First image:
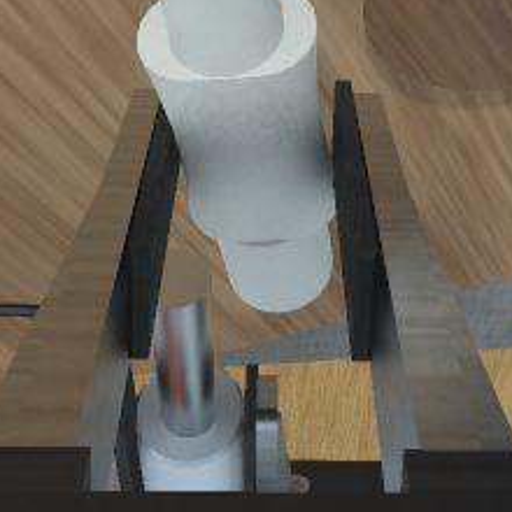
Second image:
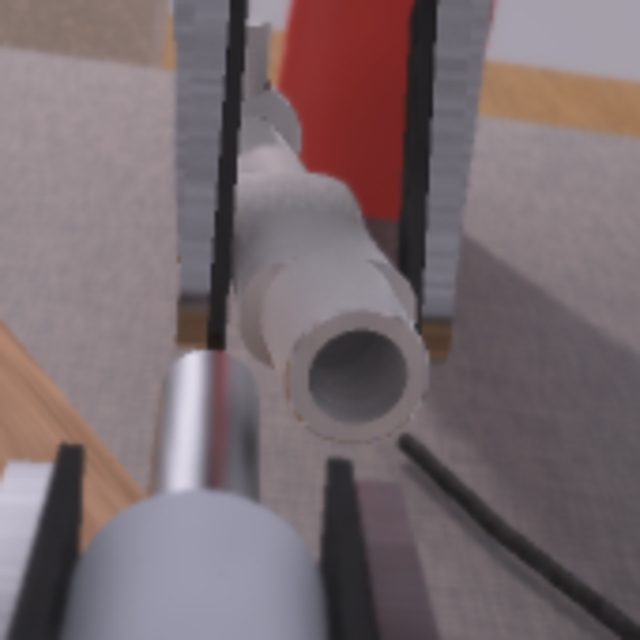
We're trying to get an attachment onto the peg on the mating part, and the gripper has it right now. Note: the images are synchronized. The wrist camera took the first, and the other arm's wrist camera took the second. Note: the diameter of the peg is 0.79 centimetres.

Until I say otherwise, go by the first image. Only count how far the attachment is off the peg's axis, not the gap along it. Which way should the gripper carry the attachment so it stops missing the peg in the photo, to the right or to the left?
It should carry it to the left.
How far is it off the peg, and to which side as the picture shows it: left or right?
11.9 mm to the right
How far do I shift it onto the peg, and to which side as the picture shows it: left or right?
11.9 mm to the left
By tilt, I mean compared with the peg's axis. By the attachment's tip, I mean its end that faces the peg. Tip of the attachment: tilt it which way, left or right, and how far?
8° to the left
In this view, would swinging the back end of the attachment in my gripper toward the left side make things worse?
Yes
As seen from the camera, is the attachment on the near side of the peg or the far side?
near
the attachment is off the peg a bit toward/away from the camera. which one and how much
toward, 1.6 mm
